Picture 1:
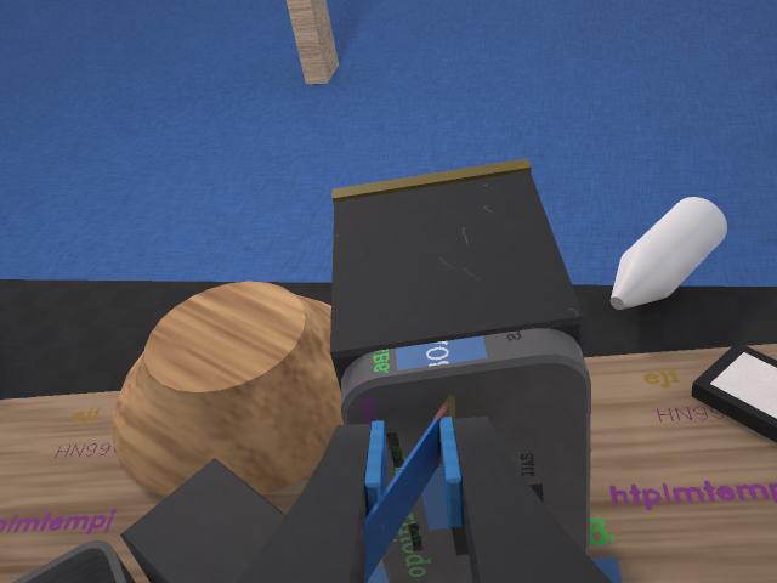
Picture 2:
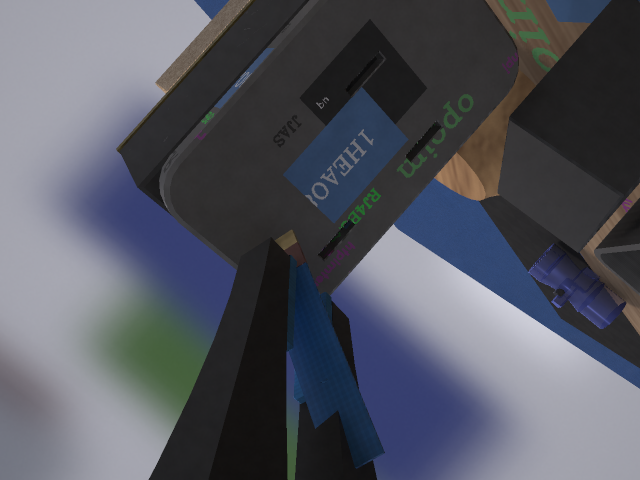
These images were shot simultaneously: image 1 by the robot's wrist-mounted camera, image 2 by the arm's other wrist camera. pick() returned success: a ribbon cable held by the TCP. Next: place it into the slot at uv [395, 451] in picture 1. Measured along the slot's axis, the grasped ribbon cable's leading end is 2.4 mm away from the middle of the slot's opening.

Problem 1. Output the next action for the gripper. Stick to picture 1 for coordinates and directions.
Tilt the ribbon cable's tail end 22.2° right and 20.4° away from the camera, pivoting on its tip. Twist it 5.3° counterclockwise, as seen from its tail end. Move the ribbon cable 12.0 mm left and 11.1 mm away from the camera. Then slide it straight in.
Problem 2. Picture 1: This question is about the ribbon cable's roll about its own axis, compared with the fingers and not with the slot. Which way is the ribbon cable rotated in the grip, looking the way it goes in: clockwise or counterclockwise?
clockwise
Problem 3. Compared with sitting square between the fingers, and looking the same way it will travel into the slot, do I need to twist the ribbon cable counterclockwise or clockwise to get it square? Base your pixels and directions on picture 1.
counterclockwise
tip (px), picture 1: (452, 418)
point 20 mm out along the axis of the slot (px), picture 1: (400, 534)
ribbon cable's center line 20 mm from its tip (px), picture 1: (417, 471)
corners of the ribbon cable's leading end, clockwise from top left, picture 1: (449, 394), (455, 395), (454, 441), (448, 440)
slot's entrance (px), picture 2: (337, 239)
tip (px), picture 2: (274, 242)
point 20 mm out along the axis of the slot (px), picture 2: (373, 264)
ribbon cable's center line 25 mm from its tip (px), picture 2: (307, 330)
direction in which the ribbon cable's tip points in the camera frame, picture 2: [-0.31, -0.71, 0.64]
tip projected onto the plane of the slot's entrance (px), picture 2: (271, 239)
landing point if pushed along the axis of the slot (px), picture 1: (450, 409)
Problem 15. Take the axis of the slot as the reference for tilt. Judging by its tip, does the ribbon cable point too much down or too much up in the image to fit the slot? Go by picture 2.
up
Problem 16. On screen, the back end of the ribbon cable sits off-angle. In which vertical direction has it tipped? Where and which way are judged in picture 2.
Down
